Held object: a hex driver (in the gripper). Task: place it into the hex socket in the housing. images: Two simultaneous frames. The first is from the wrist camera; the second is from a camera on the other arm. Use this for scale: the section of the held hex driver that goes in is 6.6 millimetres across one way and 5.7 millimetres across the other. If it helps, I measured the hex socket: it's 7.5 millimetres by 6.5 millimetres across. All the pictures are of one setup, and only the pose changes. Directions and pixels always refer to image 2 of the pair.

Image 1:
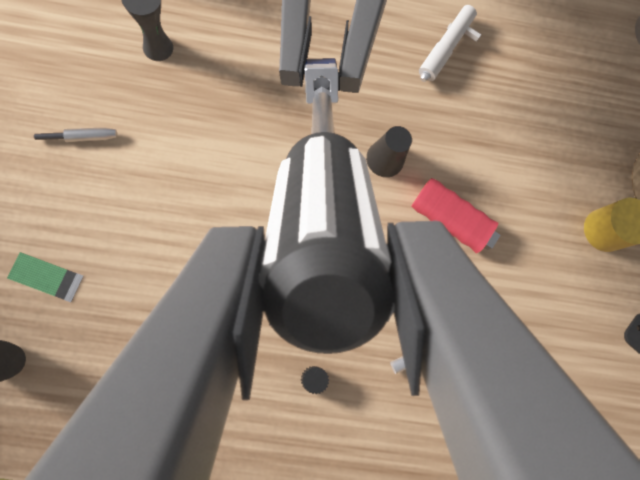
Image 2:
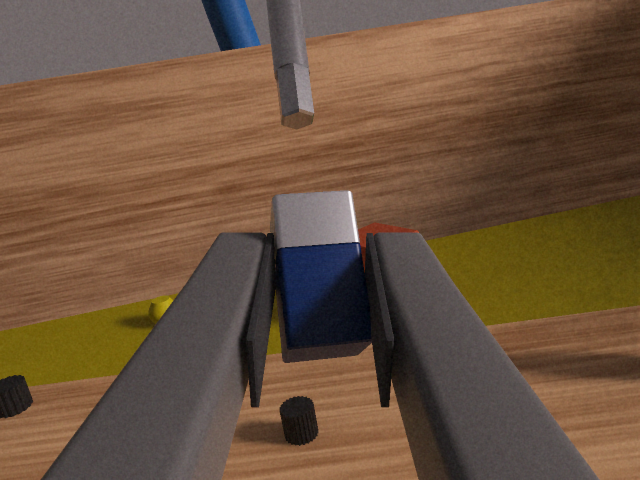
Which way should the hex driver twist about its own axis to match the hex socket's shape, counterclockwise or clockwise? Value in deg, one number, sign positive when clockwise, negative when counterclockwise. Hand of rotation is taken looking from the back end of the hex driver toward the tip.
0.0
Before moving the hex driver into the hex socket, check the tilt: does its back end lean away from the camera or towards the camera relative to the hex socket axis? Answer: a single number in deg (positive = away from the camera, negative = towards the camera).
0.0
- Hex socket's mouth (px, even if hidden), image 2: (308, 209)

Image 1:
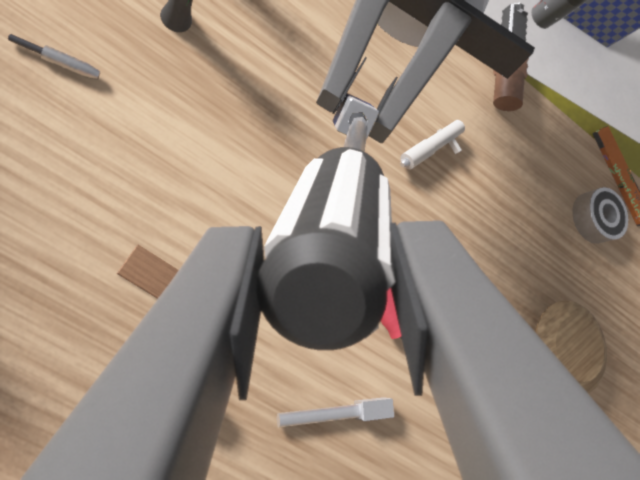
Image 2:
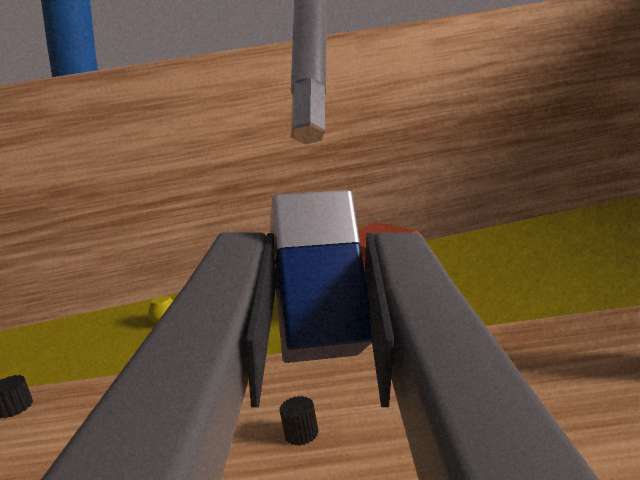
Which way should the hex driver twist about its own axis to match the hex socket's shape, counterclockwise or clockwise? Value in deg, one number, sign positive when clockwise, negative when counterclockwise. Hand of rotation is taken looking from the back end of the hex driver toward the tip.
2.9
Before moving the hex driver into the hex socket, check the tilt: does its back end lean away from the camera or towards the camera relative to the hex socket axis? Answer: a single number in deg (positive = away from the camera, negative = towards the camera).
5.8
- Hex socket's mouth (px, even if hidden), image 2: (308, 209)

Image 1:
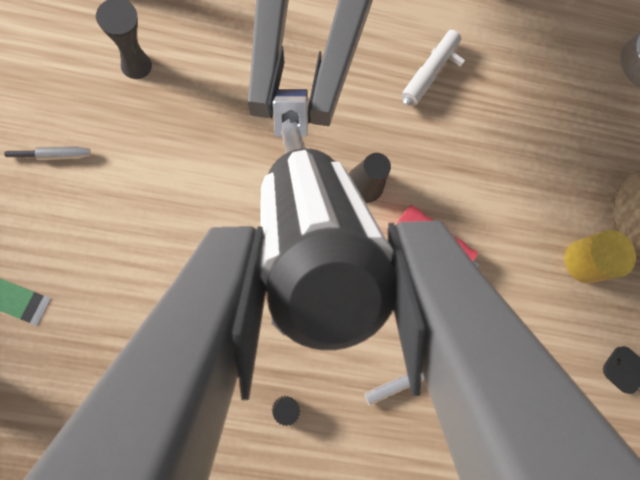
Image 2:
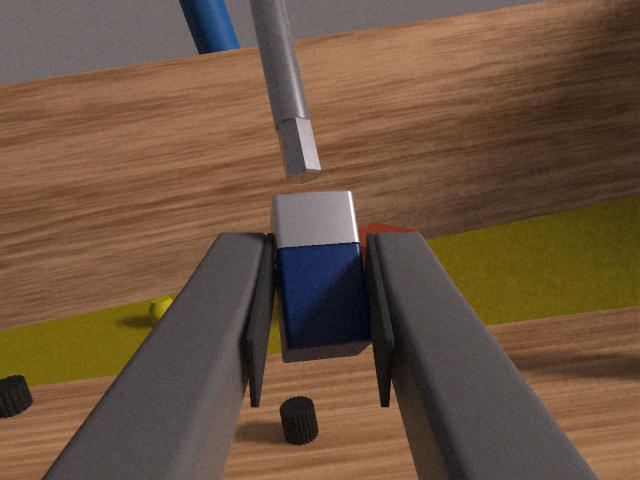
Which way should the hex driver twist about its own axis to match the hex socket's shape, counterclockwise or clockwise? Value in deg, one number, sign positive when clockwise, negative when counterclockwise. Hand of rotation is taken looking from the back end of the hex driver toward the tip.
1.5
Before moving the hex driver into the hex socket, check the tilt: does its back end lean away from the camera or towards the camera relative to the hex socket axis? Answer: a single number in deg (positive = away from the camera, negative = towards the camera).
-5.5
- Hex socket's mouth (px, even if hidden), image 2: (308, 209)

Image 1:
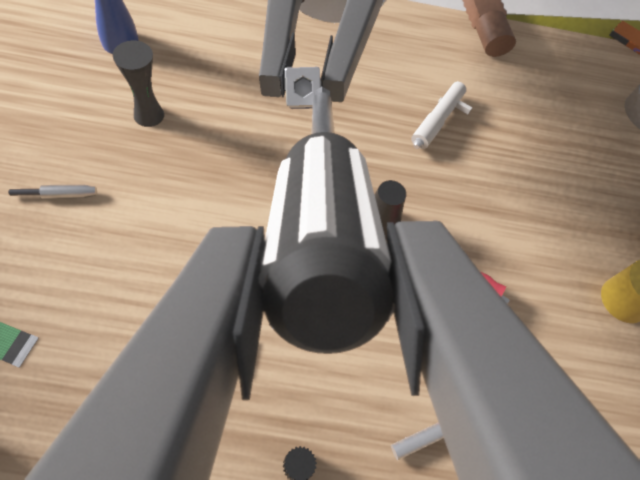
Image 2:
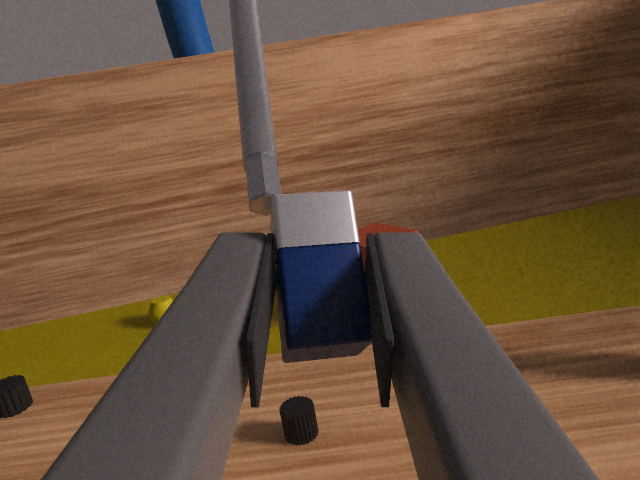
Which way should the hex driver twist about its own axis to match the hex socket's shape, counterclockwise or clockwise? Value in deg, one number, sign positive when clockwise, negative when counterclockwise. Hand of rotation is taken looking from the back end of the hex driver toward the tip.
0.0
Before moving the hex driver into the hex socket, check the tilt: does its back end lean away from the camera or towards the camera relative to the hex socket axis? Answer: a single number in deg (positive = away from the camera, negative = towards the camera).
15.6
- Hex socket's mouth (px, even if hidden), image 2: (308, 209)

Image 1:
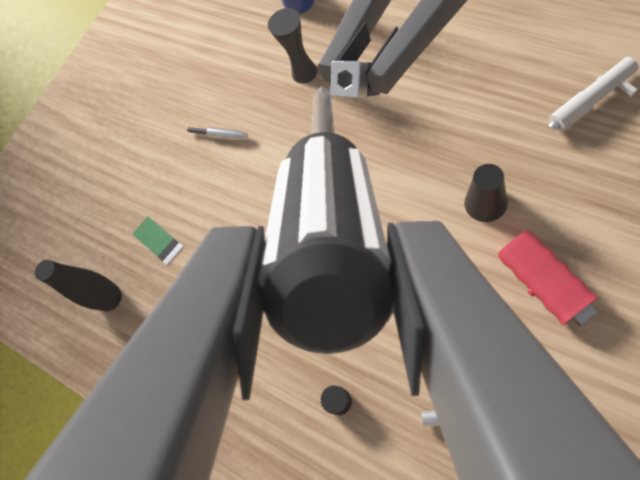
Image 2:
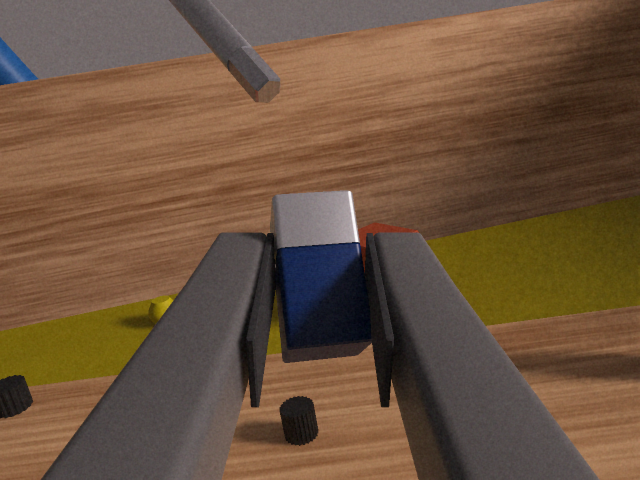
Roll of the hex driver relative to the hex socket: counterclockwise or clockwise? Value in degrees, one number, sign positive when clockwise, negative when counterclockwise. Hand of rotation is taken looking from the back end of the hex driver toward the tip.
-1.6
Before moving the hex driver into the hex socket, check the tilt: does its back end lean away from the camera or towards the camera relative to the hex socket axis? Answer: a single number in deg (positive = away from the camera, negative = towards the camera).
6.0
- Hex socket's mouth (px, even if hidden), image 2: (308, 209)
